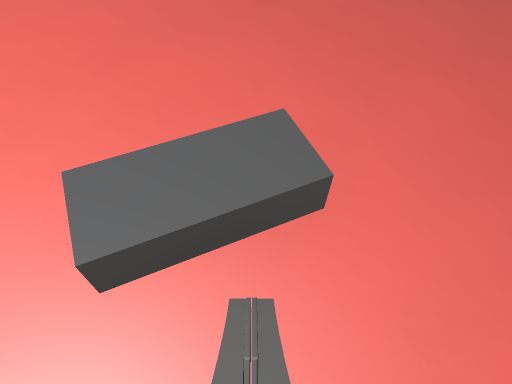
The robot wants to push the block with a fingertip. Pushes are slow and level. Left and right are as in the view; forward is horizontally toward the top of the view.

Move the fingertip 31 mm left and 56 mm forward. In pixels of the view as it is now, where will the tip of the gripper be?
(184, 184)

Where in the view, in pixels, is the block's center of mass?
(201, 191)

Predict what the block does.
It slides, and turns clockwise by about 30° (seen from above).
